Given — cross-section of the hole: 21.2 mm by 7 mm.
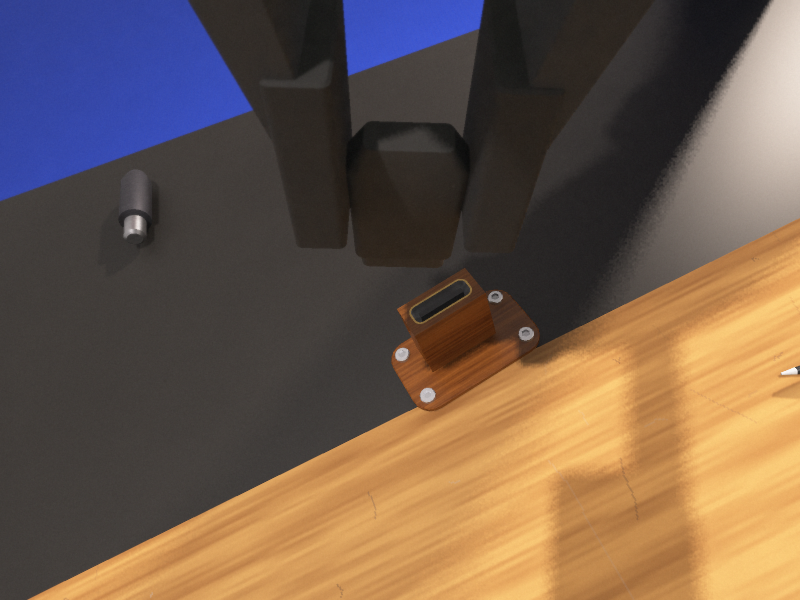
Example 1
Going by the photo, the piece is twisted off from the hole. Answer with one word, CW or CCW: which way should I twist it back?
CCW

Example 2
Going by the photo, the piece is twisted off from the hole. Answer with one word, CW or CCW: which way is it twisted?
CW

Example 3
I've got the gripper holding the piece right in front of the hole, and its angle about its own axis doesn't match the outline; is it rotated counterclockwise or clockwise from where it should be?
It's rotated 30.0° clockwise from where it should be.

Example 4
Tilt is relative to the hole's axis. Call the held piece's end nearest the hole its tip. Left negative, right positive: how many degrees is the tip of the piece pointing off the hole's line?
-12.5°

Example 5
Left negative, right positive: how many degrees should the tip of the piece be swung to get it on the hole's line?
12.5°

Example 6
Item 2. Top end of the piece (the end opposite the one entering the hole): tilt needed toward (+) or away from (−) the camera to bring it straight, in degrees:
-15.9°

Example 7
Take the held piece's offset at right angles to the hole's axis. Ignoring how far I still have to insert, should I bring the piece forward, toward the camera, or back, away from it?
I should bring it back.

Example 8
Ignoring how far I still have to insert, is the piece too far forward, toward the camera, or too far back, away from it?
It's too far forward.

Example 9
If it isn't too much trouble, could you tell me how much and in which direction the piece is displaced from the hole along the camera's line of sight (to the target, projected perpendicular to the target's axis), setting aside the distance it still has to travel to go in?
14.6 mm toward the camera

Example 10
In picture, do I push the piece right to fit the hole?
Yes

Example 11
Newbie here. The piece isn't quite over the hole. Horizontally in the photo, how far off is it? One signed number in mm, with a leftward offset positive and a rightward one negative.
+5.1 mm

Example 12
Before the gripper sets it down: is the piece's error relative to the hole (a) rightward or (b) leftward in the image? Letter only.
b
